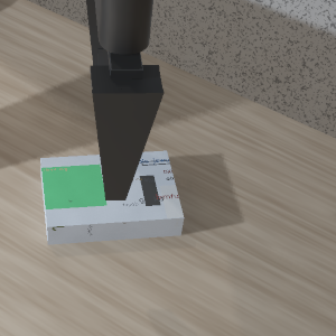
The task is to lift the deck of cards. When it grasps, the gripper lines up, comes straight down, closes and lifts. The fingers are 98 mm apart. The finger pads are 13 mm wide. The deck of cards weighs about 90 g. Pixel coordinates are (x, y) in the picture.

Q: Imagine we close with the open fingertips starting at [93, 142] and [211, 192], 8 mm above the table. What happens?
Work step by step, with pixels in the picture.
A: Way in: clear.
The fingers overlap it by 11 mm from their tips.
They meet a corner or a slope.
That's too steep for friction to hold.
Answer: It slips out as the fingers close.
